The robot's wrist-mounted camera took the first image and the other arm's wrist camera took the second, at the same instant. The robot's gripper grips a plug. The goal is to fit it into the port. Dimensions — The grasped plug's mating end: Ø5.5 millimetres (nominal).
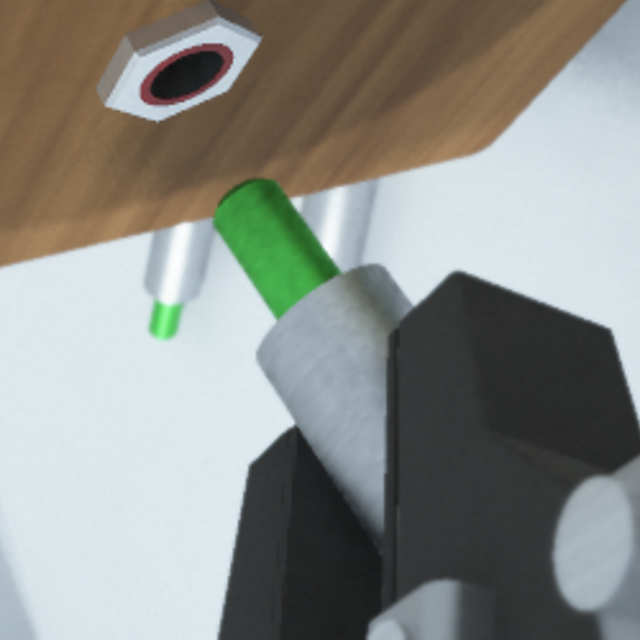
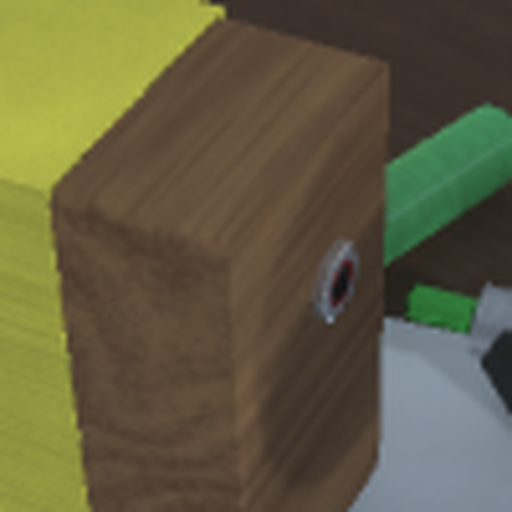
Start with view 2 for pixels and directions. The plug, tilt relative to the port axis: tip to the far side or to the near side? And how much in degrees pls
7° to the near side
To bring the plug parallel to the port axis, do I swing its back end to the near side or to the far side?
Near side
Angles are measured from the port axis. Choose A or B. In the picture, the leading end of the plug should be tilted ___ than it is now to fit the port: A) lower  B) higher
B
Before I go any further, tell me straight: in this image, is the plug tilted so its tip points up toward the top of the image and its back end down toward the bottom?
No
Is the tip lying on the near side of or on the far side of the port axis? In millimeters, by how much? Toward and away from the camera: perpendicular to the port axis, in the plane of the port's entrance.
1 mm to the near side
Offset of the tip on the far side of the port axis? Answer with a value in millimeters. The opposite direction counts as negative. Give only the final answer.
-1
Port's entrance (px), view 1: [187, 75]
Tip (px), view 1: [240, 196]
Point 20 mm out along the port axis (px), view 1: [304, 299]
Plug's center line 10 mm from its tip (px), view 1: [315, 304]
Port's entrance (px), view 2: [341, 282]
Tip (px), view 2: [408, 300]
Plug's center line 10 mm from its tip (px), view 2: [472, 317]
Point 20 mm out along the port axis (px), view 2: [463, 322]
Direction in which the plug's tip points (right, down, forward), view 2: [-0.96, -0.27, 0.12]
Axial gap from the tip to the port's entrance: 11 mm
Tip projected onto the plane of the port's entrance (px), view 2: [341, 278]
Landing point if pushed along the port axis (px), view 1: [178, 76]
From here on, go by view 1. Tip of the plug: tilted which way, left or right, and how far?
6° to the left
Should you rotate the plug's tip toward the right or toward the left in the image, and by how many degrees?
Toward the right, 6°
